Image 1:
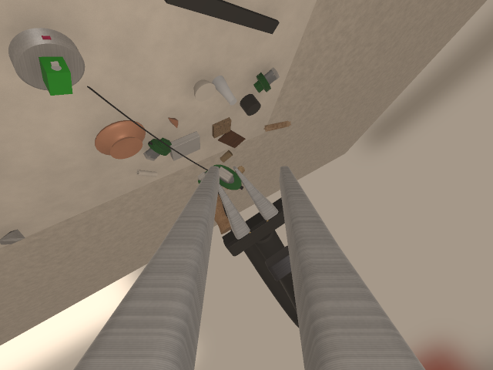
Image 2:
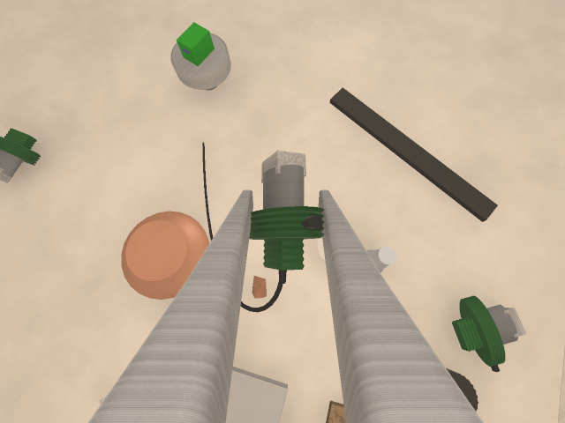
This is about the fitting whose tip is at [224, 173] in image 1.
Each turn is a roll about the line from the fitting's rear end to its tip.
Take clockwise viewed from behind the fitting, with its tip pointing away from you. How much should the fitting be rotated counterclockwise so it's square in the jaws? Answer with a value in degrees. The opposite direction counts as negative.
23

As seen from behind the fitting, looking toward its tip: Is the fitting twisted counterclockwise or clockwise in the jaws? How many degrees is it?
Clockwise, 23 degrees

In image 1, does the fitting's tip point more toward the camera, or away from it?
Toward
